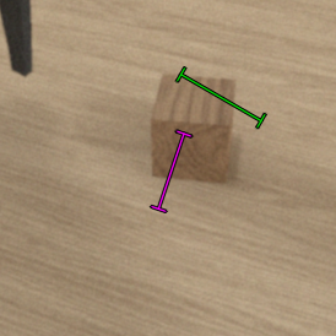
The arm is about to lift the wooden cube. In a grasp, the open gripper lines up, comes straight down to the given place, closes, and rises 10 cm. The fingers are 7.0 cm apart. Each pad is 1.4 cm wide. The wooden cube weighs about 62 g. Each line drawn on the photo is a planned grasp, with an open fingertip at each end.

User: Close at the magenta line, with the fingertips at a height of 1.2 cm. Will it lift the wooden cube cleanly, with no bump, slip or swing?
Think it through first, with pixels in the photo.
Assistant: Open fingertips: (158, 208) and (183, 133)
Way in: a finger hits the wooden cube at (195, 93).
Answer: No
